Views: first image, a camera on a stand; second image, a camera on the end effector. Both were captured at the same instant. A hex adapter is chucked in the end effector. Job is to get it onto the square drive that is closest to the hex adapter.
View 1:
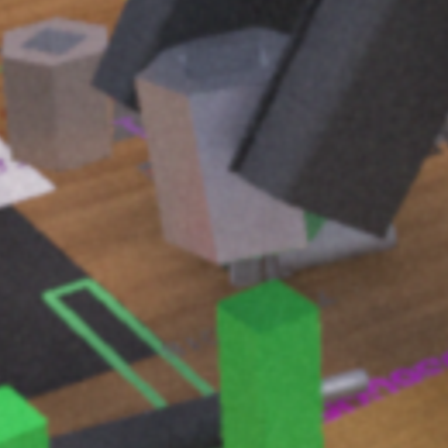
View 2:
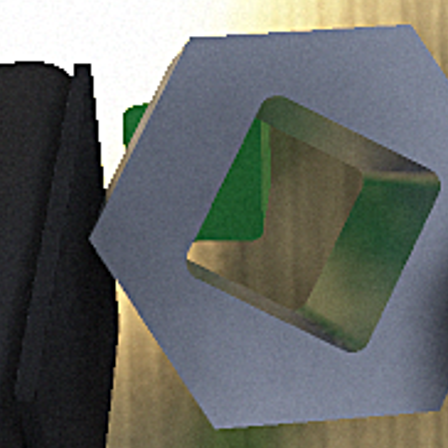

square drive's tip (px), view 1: (267, 306)
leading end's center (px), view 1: (253, 224)
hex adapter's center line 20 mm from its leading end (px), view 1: (227, 76)
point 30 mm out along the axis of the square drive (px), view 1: (258, 86)
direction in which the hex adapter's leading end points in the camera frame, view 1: [0.16, 0.94, 0.31]
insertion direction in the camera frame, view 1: [0.04, 0.92, 0.38]
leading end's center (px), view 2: (265, 209)
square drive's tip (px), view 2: (192, 173)
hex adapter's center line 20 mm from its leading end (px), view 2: (308, 221)
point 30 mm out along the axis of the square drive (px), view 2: (155, 212)
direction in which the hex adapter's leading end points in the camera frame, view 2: [-0.09, 0.08, 0.99]
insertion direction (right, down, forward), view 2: [0.04, 0.02, 1.00]
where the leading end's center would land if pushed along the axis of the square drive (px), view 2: (267, 198)
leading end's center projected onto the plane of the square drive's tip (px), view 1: (255, 284)
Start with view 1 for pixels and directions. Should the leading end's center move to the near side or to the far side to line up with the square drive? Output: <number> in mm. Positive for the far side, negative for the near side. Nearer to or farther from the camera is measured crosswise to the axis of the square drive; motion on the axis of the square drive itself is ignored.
-5
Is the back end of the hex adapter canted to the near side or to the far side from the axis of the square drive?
far side
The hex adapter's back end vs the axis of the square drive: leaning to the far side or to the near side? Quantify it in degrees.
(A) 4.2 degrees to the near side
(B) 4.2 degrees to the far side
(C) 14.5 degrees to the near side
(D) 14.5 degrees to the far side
B
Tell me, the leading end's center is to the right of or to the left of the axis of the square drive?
left
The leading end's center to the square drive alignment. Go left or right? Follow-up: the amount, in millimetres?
right, 1 mm
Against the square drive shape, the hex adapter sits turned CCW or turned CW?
CW
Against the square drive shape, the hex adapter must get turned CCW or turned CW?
CCW
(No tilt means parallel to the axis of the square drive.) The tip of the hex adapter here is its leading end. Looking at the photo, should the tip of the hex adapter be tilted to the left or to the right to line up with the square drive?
To the left.
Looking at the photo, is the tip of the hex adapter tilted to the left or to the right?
To the right.
